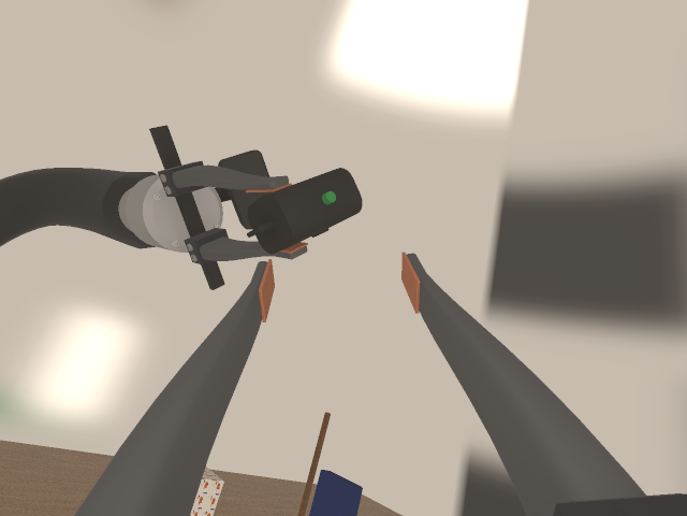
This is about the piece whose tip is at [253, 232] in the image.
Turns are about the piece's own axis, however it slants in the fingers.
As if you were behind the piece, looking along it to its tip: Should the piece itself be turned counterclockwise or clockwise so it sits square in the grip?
Counterclockwise

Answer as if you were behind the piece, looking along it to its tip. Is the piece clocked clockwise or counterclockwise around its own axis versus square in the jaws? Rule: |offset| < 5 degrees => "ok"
Clockwise
